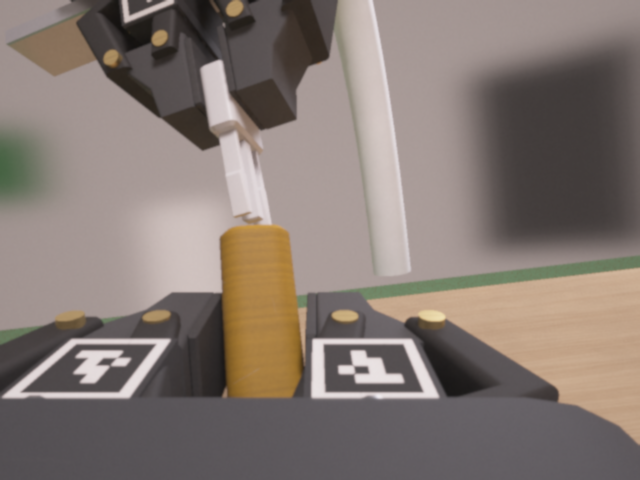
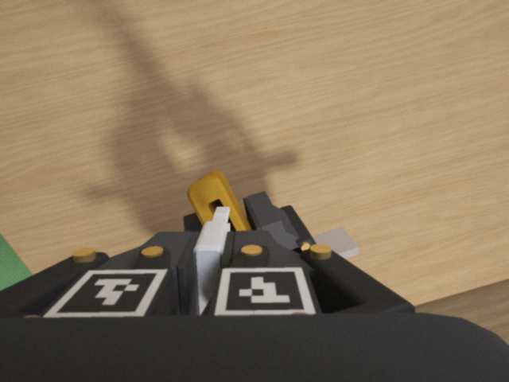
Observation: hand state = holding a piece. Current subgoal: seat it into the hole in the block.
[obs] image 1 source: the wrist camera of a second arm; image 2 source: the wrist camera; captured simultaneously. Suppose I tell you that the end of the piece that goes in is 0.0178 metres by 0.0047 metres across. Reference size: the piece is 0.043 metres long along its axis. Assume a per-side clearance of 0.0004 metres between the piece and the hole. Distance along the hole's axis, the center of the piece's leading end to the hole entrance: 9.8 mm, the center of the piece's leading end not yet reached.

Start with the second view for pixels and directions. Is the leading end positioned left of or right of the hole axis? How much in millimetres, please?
0.3 mm right
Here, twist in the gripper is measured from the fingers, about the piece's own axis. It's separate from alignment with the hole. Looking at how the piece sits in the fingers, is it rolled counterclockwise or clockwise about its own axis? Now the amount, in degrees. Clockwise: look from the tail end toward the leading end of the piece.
0°
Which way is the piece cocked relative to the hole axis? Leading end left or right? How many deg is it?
3° right
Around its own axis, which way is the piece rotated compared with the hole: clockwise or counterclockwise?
clockwise
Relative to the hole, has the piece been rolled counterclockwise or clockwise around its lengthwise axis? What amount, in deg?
26° clockwise
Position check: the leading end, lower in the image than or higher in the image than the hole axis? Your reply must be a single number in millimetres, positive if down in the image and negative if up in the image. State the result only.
0.2
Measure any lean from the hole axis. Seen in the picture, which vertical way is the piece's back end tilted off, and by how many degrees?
Down, 7°
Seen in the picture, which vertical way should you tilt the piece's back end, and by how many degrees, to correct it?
Up, 7°
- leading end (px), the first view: [253, 221]
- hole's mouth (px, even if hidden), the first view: [255, 256]
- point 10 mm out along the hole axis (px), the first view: [252, 221]
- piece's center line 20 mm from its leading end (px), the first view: [240, 153]
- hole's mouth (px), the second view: [223, 221]
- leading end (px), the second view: [223, 227]
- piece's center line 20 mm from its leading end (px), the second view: [218, 249]
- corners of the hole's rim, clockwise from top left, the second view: [207, 204], [219, 197], [240, 237], [228, 244]
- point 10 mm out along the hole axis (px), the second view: [222, 226]
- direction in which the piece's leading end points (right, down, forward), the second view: [0.00, -0.23, 0.97]
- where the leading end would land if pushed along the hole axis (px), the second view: [224, 221]
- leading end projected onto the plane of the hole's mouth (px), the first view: [256, 256]
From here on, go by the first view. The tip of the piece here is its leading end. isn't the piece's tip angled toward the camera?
no
